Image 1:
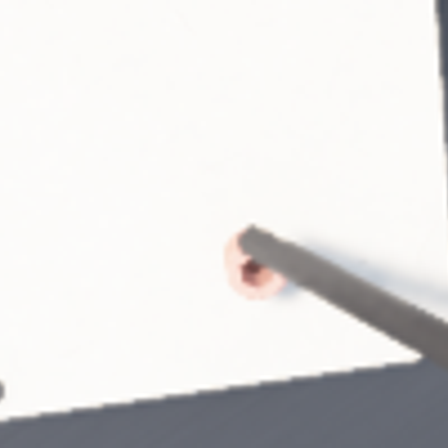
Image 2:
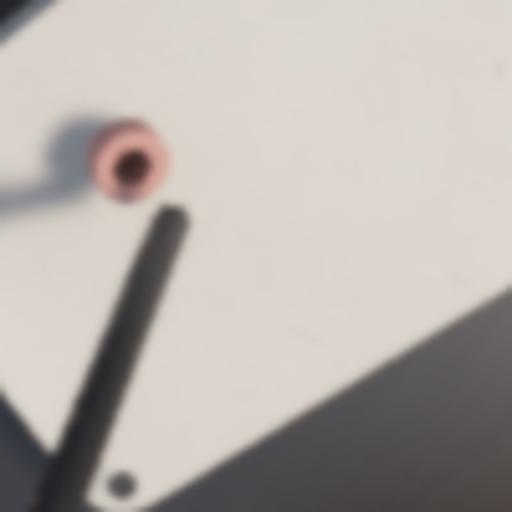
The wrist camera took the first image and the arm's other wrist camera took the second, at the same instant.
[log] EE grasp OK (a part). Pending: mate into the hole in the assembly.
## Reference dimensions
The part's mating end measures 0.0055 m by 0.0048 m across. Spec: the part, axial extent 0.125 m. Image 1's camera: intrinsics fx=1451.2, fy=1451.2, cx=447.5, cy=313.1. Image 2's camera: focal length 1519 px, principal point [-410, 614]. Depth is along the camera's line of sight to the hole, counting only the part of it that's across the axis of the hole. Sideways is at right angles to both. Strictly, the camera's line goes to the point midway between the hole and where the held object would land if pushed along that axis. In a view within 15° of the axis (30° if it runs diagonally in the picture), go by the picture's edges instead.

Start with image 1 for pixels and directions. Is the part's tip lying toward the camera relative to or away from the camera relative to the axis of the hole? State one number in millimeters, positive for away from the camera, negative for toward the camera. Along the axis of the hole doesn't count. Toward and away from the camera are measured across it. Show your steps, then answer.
Image 1: tip at [251, 240], hole at [257, 272]
Image 2: tip at [171, 218], hole at [132, 168]
Let g be the gap along the axis, d the offset away from image 1's camera, and s the offset to the right in image 1
s ≈ 0.1 mm
In image 1 it looks -4.9 mm out along the axis: 0.36 g + 0.93 d = -4.9
In image 2 it looks 8.5 mm out along the axis: 0.3 g - 0.95 d + 0.13 s = 8.5
Solving: g = 5.2 mm, d = -7.3 mm
Final answer: -7.3
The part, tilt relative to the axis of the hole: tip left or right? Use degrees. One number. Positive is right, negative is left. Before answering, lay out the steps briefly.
Tip at [251, 240]
30 mm back along its center line: [355, 296]
If it were straight, that would be at [267, 315]
The difference has a component of 90.9 px right
At about 7.48 px/mm, that's 90.9 / 7.48 = 12.2 mm
Its rear end leans asin(12.2 / 30) = 24° that way, so its tip points left
Final answer: -24
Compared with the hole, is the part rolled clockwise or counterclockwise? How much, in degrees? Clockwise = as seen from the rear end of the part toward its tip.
Unclear from this view: probably between 27° clockwise and 4° counterclockwise. I'd look again from closer, or from another side.
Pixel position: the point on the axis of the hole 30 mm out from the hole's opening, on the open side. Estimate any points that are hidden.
[273, 349]
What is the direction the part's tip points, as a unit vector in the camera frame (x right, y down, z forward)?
[-0.57, -0.29, 0.76]
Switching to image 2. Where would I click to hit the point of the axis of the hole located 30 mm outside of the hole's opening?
[172, 233]
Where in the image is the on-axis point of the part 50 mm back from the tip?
[81, 446]
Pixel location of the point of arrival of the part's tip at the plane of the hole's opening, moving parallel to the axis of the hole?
[164, 207]
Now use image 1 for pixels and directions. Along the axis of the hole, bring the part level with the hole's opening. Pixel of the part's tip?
[248, 228]
